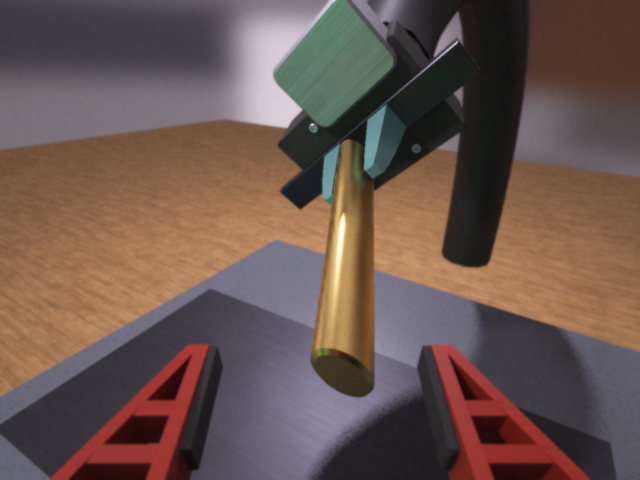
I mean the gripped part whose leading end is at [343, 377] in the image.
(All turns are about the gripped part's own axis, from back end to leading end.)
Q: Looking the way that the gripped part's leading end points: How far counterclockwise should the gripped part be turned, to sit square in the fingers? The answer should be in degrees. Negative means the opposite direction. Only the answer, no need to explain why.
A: -16.7
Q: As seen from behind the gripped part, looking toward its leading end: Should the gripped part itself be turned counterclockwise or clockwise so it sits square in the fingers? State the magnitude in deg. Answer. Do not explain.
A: clockwise, 16.7 degrees
